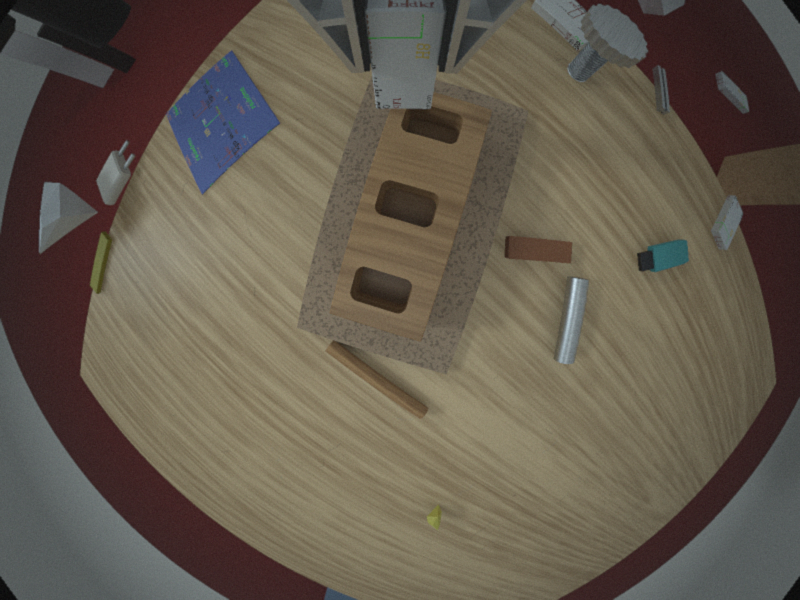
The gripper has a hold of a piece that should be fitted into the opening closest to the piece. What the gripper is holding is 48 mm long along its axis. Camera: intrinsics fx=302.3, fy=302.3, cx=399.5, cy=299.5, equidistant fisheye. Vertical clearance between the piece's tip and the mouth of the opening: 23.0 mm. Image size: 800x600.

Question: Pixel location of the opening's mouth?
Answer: (432, 122)
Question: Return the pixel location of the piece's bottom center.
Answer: (403, 99)
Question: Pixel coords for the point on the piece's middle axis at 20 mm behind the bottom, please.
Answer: (404, 65)
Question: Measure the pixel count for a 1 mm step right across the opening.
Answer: 2.2
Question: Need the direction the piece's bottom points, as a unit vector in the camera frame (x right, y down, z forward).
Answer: [0.00, 0.00, 1.00]
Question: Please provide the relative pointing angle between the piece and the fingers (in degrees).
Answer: 0
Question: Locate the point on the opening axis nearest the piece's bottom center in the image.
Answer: (434, 100)
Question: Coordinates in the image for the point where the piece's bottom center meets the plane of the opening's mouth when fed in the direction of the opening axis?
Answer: (405, 121)
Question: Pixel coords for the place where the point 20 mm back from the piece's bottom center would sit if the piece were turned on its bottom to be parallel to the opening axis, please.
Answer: (400, 73)
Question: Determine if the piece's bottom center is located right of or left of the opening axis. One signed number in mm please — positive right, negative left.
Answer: -12.0
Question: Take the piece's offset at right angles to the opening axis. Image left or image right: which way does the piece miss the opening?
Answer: Image left
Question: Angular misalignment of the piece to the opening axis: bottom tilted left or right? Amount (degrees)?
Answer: 3° left
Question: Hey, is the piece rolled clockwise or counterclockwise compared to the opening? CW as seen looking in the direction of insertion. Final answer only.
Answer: Counterclockwise
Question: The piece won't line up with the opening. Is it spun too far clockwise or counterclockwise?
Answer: It's spun 17° too far counterclockwise.
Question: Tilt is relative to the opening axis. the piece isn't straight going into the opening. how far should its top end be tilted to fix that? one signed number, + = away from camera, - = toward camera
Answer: -11°
